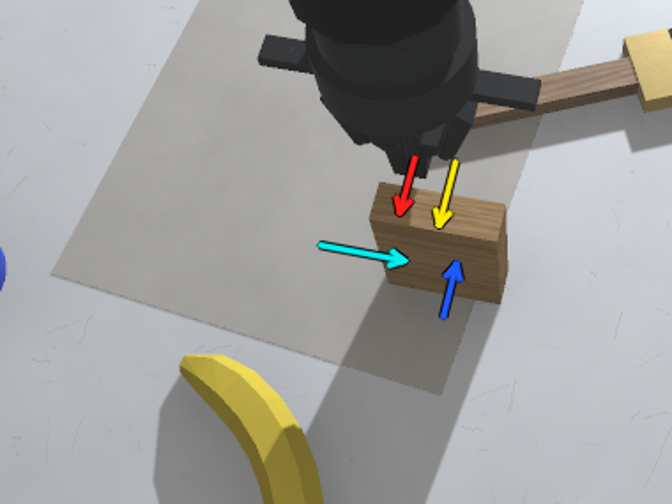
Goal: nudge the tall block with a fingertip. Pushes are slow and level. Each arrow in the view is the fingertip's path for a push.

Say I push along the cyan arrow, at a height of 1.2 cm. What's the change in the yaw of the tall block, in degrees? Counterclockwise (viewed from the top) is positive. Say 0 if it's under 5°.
0
